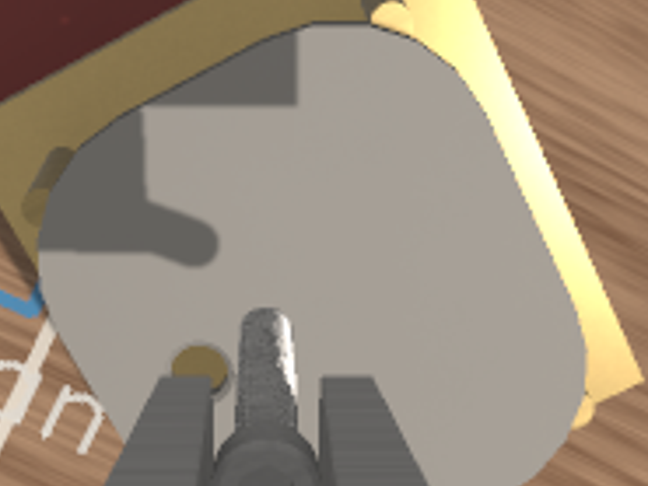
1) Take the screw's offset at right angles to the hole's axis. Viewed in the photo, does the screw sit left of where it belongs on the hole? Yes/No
No
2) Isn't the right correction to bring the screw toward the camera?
No
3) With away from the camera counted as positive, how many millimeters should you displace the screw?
14.0 mm
